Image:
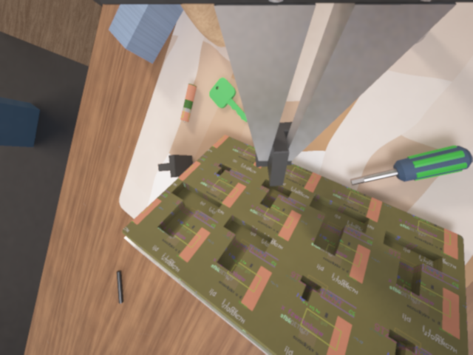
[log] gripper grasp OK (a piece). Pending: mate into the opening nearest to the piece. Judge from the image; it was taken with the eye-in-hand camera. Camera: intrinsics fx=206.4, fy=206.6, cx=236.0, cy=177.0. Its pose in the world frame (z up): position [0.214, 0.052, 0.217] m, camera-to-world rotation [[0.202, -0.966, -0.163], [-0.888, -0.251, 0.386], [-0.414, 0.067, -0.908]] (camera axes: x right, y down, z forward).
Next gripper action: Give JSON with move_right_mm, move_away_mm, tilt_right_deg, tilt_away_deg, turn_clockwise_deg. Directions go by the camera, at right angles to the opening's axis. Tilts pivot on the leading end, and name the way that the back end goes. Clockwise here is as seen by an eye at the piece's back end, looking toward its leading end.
{"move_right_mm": 2.3, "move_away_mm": 3.4, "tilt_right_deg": 3, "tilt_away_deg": 5, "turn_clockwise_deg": 34}

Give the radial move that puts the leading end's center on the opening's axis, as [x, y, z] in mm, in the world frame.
[2.3, -1.6, -2.9]

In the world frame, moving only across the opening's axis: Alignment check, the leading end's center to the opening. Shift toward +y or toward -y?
-y

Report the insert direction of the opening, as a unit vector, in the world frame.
[-0.74, 0.14, -0.66]

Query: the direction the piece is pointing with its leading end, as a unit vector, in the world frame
[-0.68, 0.10, -0.73]

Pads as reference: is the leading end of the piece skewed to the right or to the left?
Right

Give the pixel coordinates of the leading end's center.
(274, 171)

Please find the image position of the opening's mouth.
(271, 195)

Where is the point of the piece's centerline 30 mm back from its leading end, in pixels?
(277, 141)

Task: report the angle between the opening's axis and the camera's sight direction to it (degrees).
35.5 degrees

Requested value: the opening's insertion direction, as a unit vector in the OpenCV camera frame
[0.00, 0.63, 0.77]

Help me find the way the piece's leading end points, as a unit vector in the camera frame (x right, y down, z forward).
[0.07, 0.58, 0.81]

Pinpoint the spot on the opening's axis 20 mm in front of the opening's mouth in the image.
(275, 180)

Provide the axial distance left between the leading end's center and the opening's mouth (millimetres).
34.3 mm

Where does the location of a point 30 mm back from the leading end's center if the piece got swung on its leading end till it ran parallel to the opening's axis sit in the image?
(280, 139)

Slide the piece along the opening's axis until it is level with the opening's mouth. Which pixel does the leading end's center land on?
(268, 197)
